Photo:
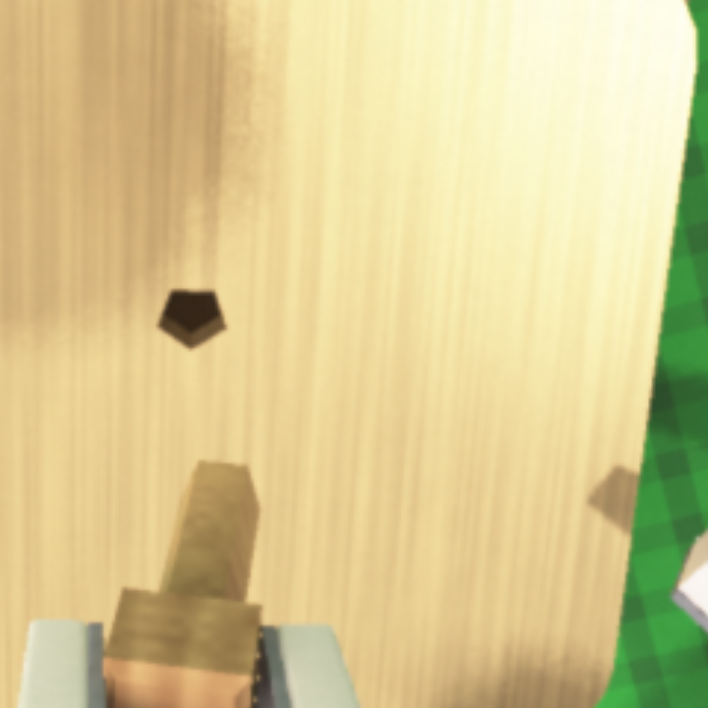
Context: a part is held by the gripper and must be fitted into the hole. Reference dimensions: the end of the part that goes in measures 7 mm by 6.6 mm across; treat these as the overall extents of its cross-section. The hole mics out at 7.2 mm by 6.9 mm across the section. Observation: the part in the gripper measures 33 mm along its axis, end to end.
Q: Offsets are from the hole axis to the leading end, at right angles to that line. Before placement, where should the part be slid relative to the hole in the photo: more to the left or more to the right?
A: It should be slid more to the left.
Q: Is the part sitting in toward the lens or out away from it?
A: out
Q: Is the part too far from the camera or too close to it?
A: Too far from the camera, by 1 mm.
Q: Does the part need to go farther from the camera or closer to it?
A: Closer to the camera, by 1 mm.
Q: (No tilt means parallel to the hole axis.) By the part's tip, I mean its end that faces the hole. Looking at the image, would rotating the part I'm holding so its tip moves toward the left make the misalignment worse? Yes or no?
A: No
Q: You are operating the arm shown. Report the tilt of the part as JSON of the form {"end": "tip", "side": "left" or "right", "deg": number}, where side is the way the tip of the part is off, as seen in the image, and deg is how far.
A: {"end": "tip", "side": "right", "deg": 7}
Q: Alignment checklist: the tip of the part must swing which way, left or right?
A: left
